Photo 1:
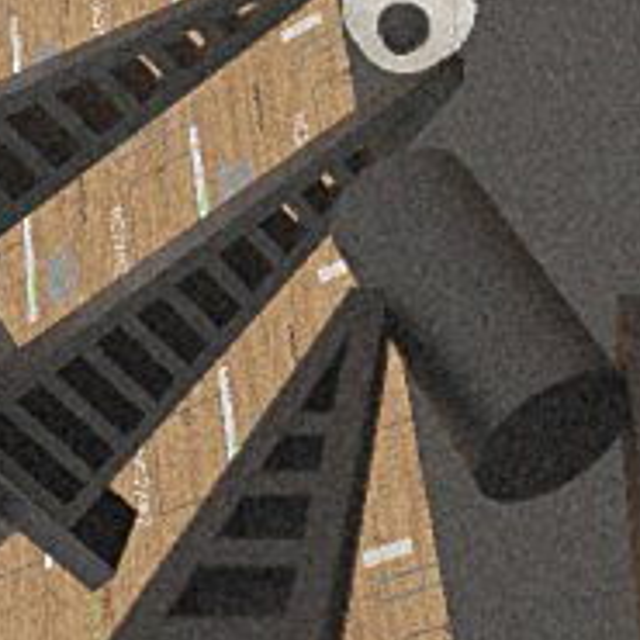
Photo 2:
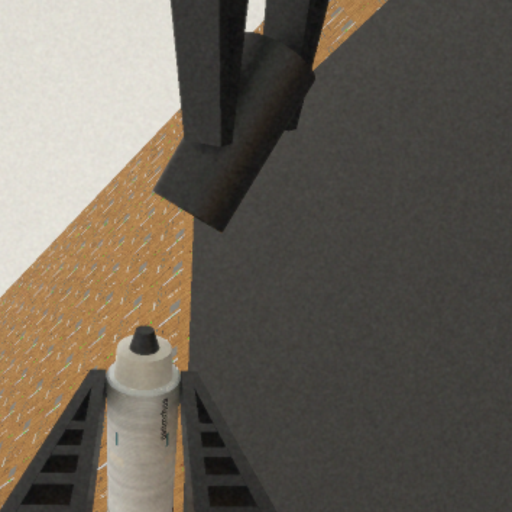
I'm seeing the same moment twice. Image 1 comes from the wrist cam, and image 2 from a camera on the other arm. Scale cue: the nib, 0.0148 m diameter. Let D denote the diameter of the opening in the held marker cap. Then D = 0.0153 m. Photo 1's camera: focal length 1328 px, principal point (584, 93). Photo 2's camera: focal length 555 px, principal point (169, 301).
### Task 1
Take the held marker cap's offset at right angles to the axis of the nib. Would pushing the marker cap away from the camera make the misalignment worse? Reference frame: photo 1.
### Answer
Yes
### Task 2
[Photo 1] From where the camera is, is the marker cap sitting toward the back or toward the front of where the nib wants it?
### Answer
back
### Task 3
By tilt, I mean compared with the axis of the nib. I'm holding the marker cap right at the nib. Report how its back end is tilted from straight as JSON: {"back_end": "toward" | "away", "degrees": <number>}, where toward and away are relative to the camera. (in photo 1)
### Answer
{"back_end": "away", "degrees": 9.1}
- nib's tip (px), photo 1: (400, 40)
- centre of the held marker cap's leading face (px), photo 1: (402, 207)
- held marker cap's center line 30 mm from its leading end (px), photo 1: (527, 396)
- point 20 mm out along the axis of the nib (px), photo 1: (385, 101)
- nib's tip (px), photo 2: (144, 329)
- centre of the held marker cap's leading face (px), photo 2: (187, 212)
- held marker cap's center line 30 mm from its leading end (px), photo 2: (263, 83)
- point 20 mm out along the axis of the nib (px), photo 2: (147, 251)
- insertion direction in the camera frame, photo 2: [-0.04, 0.90, 0.44]
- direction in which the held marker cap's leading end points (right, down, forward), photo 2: [-0.51, 0.85, 0.15]
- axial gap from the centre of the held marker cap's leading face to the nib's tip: 30.3 mm
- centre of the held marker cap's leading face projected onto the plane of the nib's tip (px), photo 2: (179, 337)
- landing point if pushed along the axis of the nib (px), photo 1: (421, 99)
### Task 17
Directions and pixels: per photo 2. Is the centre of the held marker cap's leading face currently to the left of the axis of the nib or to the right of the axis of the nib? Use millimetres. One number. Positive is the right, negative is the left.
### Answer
8.4
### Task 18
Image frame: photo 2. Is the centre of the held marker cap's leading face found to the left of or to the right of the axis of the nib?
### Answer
right
